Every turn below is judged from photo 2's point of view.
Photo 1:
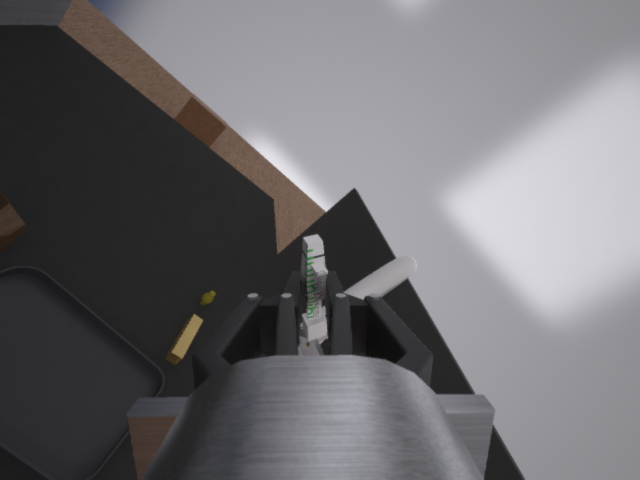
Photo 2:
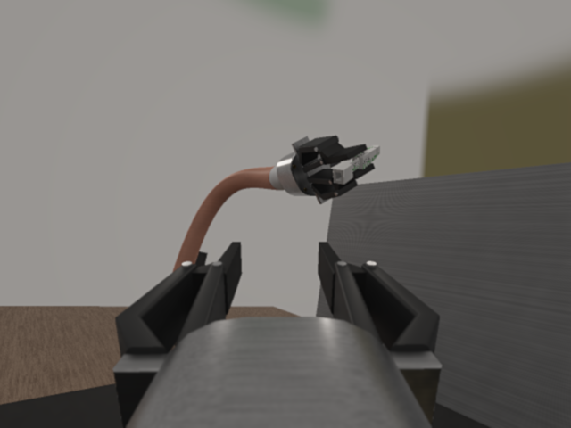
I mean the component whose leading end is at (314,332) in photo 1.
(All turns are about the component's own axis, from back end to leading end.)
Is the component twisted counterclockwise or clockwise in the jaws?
clockwise

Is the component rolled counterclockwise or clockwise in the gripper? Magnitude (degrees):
clockwise, 22 deg
